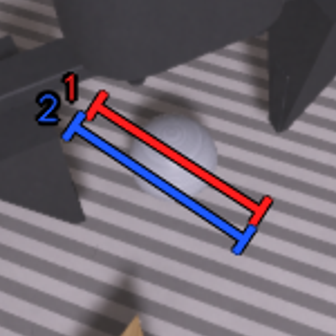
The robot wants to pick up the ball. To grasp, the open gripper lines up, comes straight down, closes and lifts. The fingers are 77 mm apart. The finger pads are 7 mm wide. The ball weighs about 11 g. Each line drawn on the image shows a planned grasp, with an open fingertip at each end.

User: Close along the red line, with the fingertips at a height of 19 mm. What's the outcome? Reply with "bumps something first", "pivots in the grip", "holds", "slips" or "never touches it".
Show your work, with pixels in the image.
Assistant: Open fingertips: (96, 105) and (260, 211)
Way in: clear.
The fingers overlap it by 14 mm from their tips.
Width at the pads: 31 mm
Once gripped, the pads press on it about 10° from head-on.
Weight: about 11 g
Center of mass: (173, 157), 0 mm horizontally from the middle of where it's gripped
The pads can hold that.
Answer: holds
